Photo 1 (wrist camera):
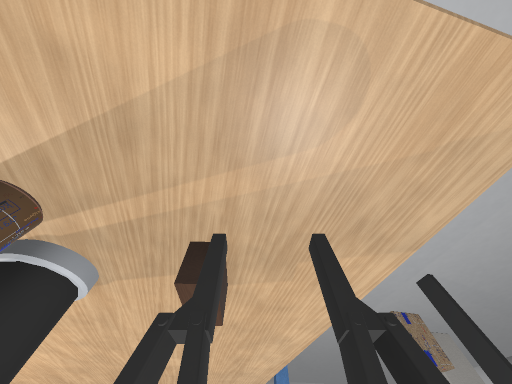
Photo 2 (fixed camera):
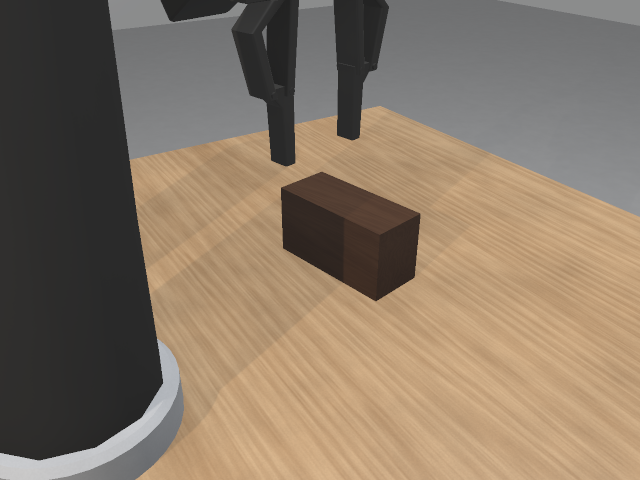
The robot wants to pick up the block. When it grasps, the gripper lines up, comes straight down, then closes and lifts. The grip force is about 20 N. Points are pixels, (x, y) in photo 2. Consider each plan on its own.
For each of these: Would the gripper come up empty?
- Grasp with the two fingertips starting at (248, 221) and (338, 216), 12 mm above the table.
Yes.
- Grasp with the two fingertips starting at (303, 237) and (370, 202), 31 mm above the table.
No.
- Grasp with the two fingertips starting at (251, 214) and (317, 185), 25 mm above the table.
Yes.
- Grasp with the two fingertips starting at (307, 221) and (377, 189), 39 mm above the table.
No.
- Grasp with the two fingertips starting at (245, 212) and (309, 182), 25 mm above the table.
Yes.
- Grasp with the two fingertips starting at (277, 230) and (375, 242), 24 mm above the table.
Yes.
